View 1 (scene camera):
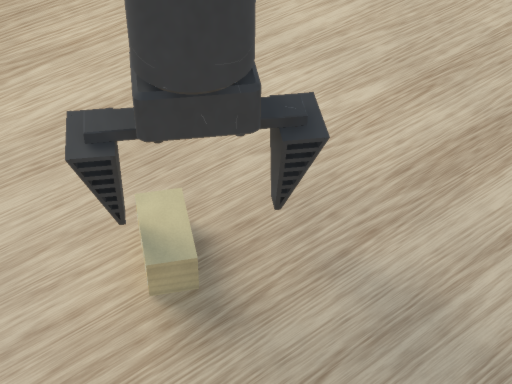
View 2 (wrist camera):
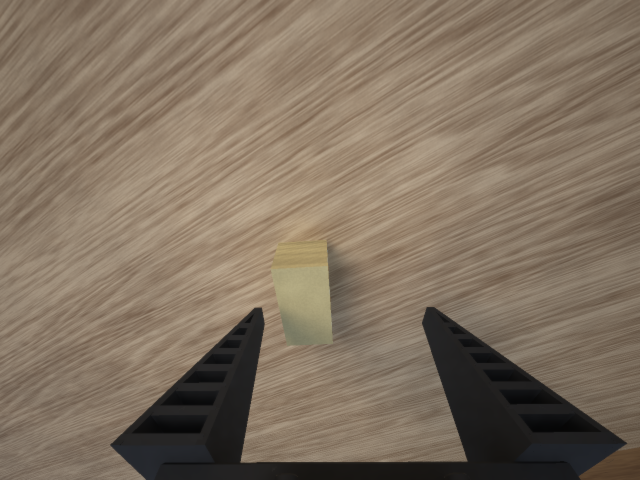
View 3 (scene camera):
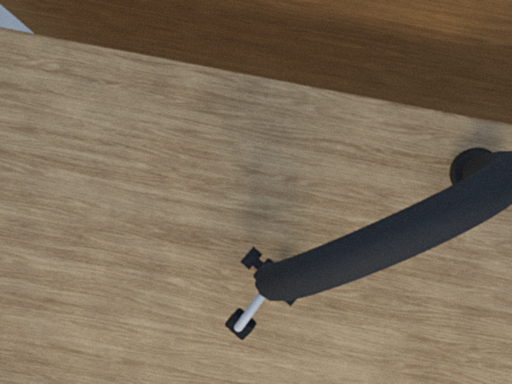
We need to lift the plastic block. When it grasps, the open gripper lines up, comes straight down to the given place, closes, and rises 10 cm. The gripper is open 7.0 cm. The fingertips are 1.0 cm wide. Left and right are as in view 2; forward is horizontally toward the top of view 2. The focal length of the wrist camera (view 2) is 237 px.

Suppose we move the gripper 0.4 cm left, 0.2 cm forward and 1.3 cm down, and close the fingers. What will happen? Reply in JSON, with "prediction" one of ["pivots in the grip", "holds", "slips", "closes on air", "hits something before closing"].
{"prediction": "holds"}
